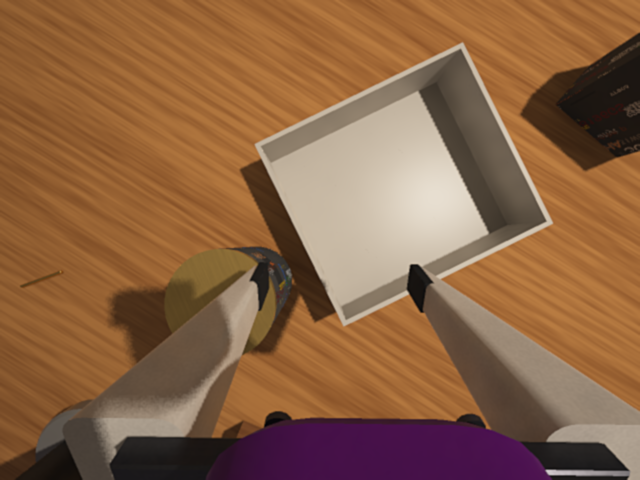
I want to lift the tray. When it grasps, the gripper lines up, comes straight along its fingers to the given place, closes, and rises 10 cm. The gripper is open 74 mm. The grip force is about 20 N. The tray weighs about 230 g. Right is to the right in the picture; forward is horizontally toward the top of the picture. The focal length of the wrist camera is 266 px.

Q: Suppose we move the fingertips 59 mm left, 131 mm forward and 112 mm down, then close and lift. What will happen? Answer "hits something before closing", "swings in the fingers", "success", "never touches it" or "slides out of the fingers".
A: hits something before closing

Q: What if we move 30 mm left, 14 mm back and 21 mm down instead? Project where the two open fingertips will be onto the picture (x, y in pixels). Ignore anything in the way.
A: [226, 294] and [347, 296]

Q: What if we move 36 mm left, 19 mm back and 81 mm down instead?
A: [244, 285] and [333, 286]

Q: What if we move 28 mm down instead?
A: [277, 269] and [393, 271]

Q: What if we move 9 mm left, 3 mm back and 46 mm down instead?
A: [268, 272] and [373, 273]

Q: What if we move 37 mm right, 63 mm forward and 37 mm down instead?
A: [334, 174] and [443, 175]

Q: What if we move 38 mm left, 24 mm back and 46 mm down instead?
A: [227, 300] and [331, 302]

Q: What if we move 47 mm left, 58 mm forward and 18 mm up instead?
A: [160, 155] and [319, 157]

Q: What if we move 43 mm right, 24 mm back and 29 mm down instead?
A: [343, 306] and [459, 308]
